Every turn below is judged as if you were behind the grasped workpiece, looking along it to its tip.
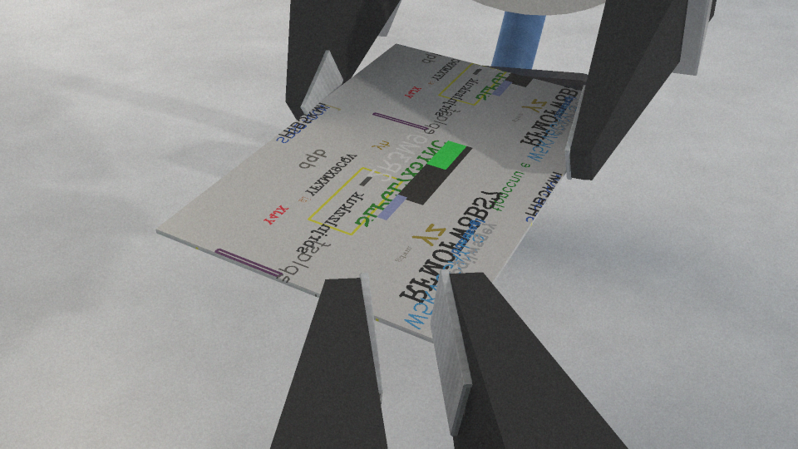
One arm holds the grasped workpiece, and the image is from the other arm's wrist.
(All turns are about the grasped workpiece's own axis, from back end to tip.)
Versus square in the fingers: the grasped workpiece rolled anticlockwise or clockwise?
Anticlockwise
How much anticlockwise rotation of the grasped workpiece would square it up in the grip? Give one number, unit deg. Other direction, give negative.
-5
